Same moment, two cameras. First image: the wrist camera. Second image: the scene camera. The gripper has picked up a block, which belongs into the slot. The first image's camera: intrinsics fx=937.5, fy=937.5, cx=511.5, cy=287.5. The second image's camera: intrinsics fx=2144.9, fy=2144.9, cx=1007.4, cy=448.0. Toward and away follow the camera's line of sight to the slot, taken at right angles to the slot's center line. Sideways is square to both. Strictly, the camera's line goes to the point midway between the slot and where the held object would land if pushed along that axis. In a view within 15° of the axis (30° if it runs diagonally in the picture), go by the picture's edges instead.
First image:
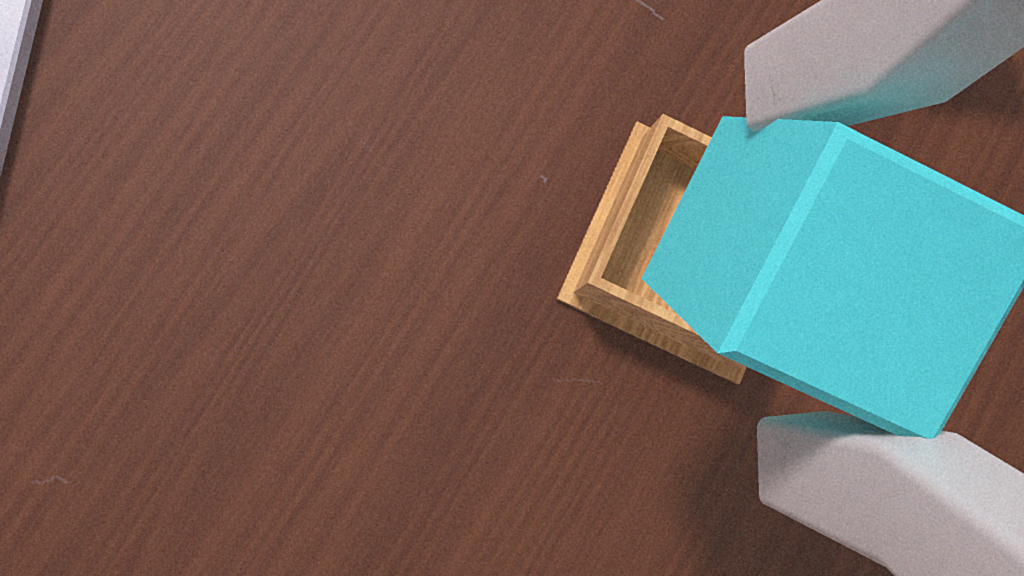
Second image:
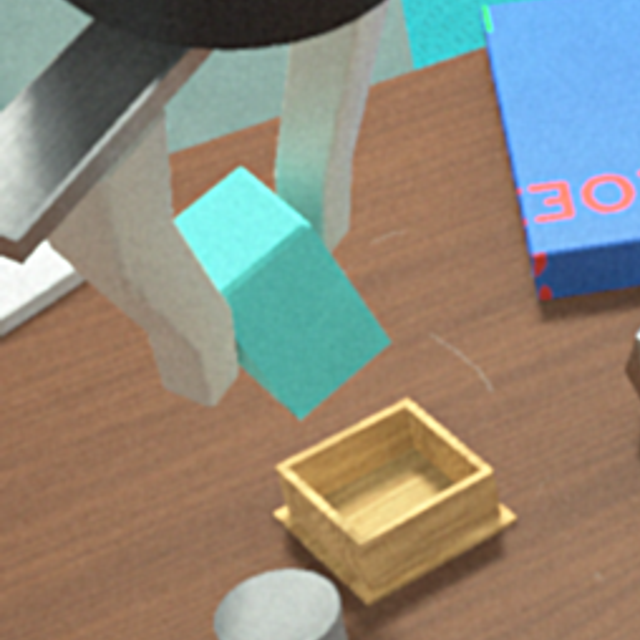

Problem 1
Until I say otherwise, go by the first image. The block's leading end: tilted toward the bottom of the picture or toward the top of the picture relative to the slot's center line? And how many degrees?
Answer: 15° up
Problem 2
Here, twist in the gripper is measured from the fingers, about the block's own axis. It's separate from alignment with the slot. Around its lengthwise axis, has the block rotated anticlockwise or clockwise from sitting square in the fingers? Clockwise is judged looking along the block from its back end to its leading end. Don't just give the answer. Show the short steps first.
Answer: Across its leading end, its midline runs from [720, 305] to [794, 162]
Square in the fingers, that would run from [754, 312] to [758, 154]
So it's rolled about 27° clockwise
Final answer: Clockwise
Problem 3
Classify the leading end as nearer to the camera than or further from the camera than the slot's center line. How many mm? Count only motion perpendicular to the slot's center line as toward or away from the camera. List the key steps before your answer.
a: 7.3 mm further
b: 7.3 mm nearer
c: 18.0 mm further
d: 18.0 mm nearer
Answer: The first image: leading end at [756, 234], slot at [711, 237]
The second image: leading end at [314, 354], slot at [384, 468]
Let g be the gap along the axis, d the offset away from the first image's camera, and s the offset downward in the first image
s ≈ 2.6 mm
In the first image it looks 4.9 mm out along the axis: 0.37 g + 0.93 d - 0.02 s = 4.9
In the second image it looks 23.6 mm out along the axis: 0.76 g - 0.15 d - 0.63 s = 23.6
Solving: g = 31.8 mm, d = -7.3 mm
Final answer: b
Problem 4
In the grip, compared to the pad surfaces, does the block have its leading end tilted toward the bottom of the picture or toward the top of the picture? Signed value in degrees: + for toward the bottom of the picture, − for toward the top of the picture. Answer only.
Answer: -11
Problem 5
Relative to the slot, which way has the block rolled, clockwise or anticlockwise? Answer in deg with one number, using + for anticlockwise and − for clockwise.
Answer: 1
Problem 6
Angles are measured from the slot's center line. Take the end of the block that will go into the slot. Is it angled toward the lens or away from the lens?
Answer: Away from the lens
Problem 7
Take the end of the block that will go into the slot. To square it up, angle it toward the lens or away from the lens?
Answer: Toward the lens
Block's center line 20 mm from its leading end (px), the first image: [816, 261]
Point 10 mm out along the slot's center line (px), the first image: [733, 225]
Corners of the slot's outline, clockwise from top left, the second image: [286, 466], [405, 405], [482, 470], [362, 536]
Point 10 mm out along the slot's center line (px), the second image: [375, 430]
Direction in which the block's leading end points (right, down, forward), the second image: [0.15, 0.52, 0.84]
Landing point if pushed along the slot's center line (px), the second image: [345, 480]
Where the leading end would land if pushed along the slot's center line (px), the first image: [681, 272]
